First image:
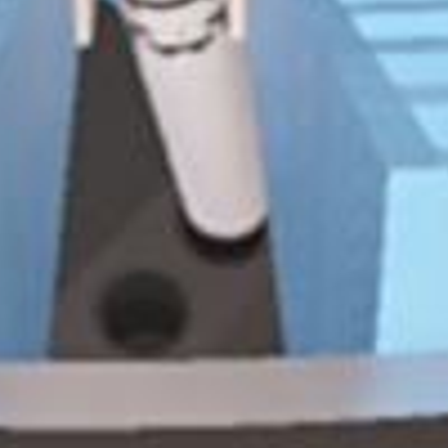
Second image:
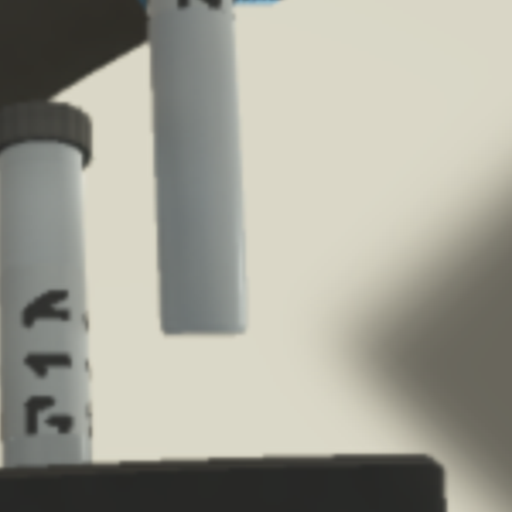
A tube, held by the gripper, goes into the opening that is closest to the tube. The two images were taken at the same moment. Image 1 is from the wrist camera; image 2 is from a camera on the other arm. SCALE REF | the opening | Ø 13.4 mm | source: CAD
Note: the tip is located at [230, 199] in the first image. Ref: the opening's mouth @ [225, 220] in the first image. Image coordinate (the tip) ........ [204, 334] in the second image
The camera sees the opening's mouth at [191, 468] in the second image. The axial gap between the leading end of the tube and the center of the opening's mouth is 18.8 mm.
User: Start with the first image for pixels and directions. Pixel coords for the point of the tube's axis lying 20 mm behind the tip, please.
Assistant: [211, 128]
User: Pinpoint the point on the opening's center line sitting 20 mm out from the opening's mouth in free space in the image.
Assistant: [230, 173]
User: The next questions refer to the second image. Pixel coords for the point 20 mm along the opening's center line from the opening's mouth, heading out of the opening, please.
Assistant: [184, 322]
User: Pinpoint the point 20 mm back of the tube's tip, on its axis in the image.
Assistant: [199, 192]
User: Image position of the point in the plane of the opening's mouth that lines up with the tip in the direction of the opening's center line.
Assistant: [211, 470]
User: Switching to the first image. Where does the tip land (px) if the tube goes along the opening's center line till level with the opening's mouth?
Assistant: [225, 241]
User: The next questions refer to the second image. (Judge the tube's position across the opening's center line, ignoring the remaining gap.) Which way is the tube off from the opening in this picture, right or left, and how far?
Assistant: Right, 2.6 mm
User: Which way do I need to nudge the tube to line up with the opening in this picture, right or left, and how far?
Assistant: Left, 2.6 mm
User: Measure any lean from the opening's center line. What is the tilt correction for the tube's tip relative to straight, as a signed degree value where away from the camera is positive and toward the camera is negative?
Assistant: -12°
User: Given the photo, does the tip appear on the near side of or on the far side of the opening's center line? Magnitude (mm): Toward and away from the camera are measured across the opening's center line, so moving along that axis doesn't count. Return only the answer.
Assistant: 2.5 mm to the far side
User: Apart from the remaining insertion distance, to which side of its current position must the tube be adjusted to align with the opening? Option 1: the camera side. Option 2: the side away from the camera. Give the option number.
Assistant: 1
